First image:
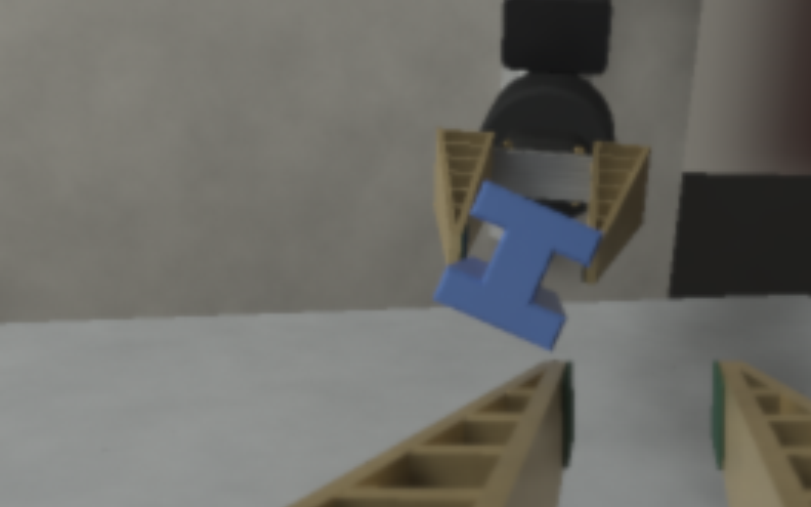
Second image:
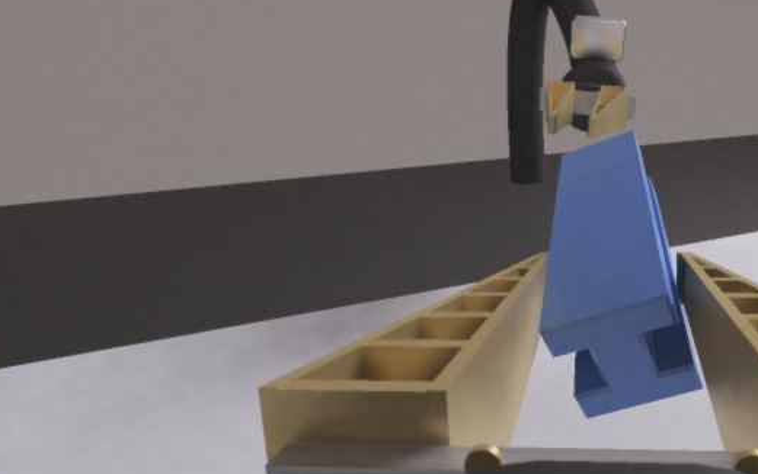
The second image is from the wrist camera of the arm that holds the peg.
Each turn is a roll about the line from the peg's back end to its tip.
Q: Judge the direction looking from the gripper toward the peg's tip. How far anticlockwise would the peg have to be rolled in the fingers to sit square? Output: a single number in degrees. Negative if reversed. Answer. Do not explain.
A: -19

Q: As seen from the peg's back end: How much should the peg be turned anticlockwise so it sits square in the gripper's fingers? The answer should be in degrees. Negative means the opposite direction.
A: -19

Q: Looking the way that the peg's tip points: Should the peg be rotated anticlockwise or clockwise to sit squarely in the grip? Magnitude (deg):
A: Clockwise, 19°

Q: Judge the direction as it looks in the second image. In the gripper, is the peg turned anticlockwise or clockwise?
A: Anticlockwise

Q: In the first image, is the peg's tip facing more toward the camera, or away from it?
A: Toward
